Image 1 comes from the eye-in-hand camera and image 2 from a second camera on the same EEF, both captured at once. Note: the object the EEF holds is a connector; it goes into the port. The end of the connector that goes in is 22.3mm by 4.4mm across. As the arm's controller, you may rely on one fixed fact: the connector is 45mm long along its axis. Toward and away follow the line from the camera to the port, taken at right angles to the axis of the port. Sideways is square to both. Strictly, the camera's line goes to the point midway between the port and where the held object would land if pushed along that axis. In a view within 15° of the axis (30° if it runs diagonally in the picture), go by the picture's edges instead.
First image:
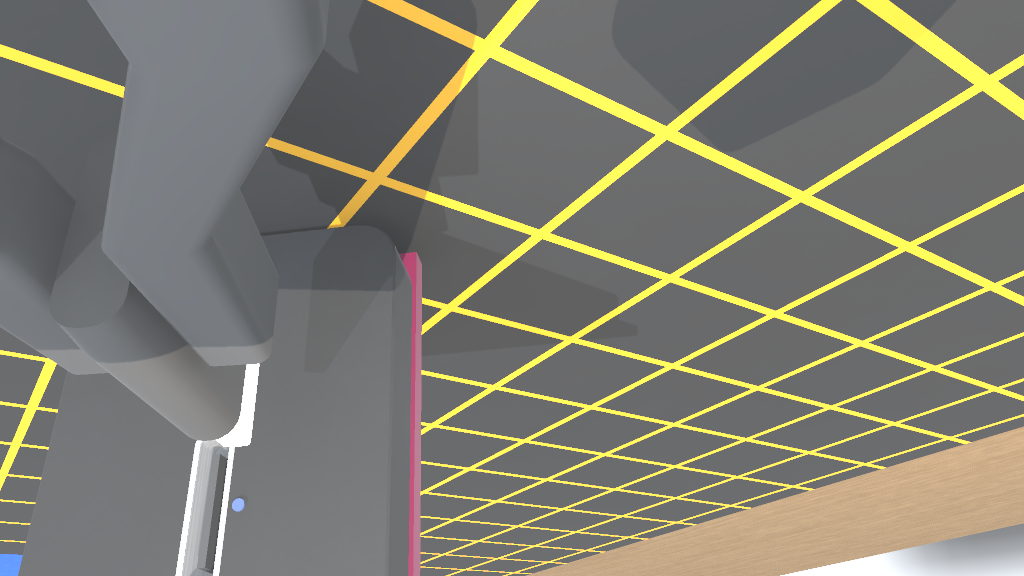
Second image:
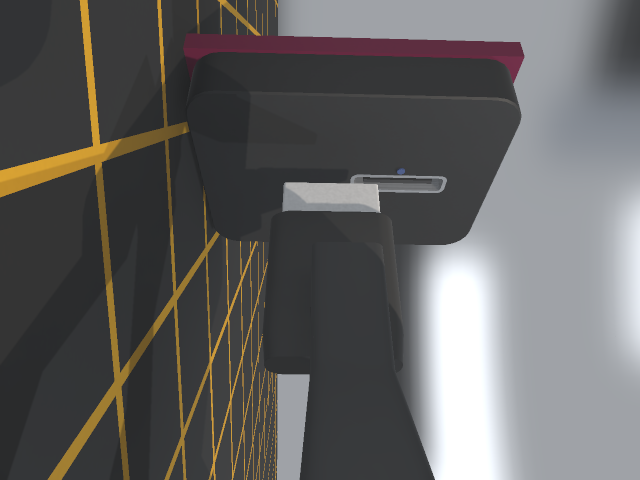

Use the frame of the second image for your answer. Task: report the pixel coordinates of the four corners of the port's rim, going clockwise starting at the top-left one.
(354, 176), (443, 178), (439, 190), (353, 189)
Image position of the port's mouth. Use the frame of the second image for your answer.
(397, 183)
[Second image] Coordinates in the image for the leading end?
(330, 188)
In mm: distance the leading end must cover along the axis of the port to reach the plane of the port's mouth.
8.1 mm
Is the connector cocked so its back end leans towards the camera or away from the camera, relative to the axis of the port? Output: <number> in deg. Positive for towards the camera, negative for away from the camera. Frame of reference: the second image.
5
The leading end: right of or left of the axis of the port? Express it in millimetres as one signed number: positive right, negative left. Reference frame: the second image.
-16.7
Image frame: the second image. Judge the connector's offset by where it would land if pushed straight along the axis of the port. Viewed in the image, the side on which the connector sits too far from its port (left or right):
Left
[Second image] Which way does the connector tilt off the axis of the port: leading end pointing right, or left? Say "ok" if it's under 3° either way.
ok
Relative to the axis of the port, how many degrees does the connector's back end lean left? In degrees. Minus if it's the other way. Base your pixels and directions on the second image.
-1
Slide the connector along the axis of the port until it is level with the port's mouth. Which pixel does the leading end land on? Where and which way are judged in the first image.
(264, 397)
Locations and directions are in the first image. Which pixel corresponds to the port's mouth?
(206, 507)
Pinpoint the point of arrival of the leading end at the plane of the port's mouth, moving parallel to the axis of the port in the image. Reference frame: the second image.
(330, 163)
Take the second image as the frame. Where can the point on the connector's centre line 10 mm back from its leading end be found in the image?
(331, 220)
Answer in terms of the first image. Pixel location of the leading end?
(244, 379)
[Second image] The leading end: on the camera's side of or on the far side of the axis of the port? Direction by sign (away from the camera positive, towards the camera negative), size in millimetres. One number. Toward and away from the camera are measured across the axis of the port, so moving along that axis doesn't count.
-9.8
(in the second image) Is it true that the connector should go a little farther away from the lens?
Yes
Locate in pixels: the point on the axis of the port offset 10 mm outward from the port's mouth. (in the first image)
(175, 491)
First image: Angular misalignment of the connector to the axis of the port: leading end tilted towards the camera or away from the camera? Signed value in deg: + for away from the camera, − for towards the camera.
4
